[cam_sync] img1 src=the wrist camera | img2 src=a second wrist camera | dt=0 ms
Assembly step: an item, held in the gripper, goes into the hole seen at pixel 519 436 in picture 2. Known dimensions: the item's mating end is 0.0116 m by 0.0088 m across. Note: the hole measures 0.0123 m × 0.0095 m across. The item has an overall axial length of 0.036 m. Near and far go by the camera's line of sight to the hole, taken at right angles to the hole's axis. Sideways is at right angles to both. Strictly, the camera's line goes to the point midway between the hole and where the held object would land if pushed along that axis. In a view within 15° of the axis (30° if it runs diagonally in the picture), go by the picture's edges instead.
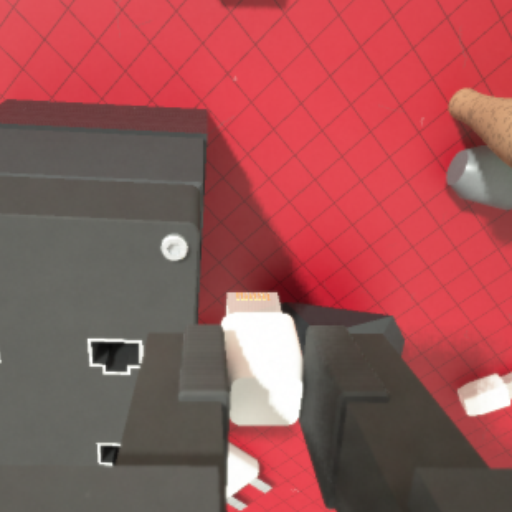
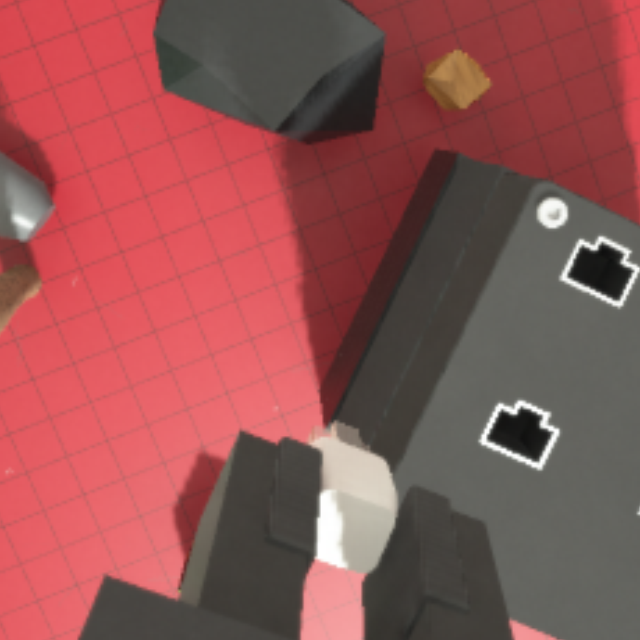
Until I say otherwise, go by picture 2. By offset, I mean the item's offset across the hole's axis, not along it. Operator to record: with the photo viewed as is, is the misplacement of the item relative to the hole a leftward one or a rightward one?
Leftward
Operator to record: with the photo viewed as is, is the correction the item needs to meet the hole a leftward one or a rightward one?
Rightward
